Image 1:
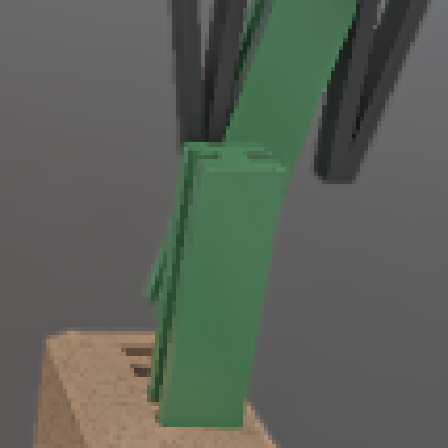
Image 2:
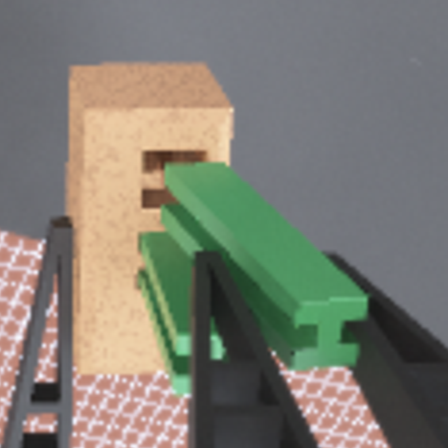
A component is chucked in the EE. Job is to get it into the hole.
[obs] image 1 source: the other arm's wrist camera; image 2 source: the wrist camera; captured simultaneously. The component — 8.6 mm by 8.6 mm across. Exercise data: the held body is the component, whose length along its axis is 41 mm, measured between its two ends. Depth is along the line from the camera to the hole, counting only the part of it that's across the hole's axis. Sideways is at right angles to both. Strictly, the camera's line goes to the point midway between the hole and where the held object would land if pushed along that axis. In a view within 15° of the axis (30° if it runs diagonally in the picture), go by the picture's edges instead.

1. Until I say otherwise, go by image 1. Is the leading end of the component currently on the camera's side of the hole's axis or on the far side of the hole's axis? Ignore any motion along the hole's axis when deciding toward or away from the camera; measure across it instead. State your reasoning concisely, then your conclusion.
Image 1: tip at [184, 315], hole at [167, 360]
Image 2: tip at [191, 191], hole at [174, 180]
Let g be the gap along the axis, d the offset away from image 1's camera, and s the offset to the right in image 1
s ≈ 1.2 mm
In image 1 it looks 5.5 mm out along the axis: 0.92 g + 0.4 d = 5.5
In image 2 it looks 2.4 mm out along the axis: 0.42 g - 0.68 d + 0.6 s = 2.4
Solving: g = 5.6 mm, d = 1.0 mm
=> far side
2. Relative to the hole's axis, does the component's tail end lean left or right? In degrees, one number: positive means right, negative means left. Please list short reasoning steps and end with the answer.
Tip at [184, 315]
30 mm back along its center line: [275, 73]
If it were straight, that would be at [222, 65]
The difference has a component of 54.2 px right
At about 9.36 px/mm, that's 54.2 / 9.36 = 5.8 mm
Its tail end leans asin(5.8 / 30) = 11° that way, so its tip points left
=> 11
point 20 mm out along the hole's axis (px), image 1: [191, 201]
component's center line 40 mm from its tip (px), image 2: [326, 331]
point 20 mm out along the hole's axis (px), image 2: [200, 241]
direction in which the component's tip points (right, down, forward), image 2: [-0.24, -0.34, 0.91]
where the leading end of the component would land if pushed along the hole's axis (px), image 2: [184, 175]
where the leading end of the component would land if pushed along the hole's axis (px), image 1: [177, 358]
